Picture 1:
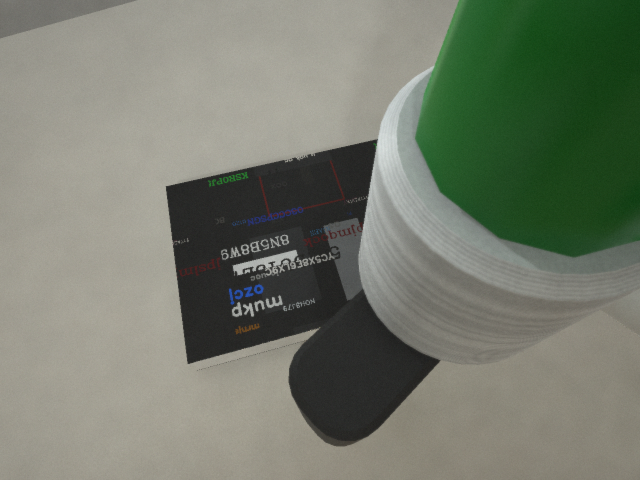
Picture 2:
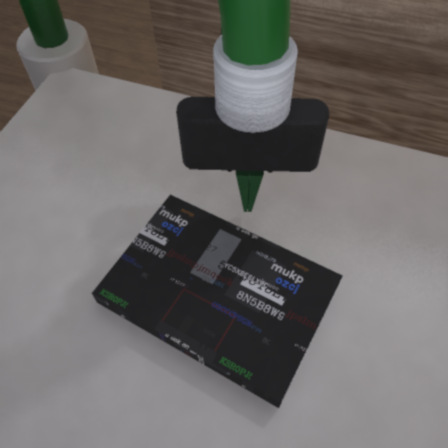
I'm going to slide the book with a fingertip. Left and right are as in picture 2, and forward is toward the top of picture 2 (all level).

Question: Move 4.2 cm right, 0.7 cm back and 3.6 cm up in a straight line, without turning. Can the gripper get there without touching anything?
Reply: Yes.
